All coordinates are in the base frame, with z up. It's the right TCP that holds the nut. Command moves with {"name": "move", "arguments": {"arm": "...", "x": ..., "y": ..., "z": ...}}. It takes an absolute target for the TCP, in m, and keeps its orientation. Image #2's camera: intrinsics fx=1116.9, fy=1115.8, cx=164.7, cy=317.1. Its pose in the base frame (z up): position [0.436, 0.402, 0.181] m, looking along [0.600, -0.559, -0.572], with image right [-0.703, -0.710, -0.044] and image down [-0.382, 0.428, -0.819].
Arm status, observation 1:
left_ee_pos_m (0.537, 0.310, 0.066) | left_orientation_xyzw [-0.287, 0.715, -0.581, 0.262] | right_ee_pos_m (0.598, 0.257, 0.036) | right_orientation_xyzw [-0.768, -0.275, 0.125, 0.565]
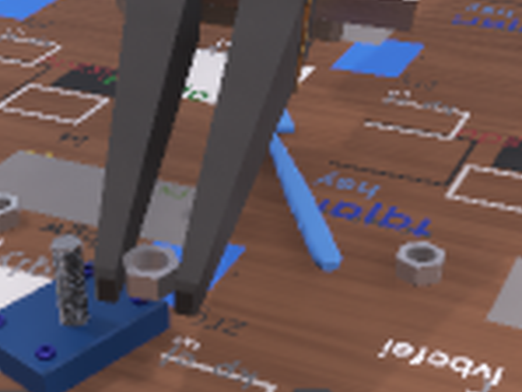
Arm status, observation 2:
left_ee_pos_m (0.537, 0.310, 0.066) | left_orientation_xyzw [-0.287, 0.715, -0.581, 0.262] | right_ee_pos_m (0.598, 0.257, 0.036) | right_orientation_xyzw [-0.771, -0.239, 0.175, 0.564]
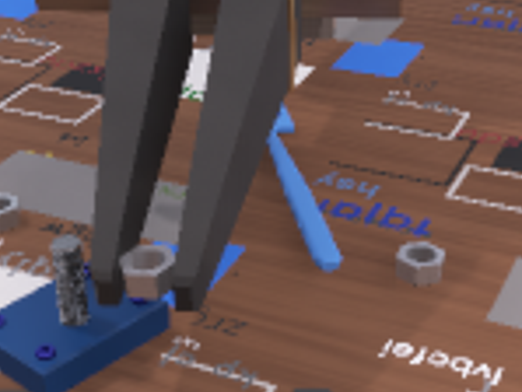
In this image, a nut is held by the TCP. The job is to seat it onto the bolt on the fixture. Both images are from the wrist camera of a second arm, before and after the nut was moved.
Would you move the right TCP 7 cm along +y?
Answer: {"name": "move", "arguments": {"arm": "right", "x": 0.598, "y": 0.327, "z": 0.036}}

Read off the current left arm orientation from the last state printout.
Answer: [-0.287, 0.715, -0.581, 0.262]
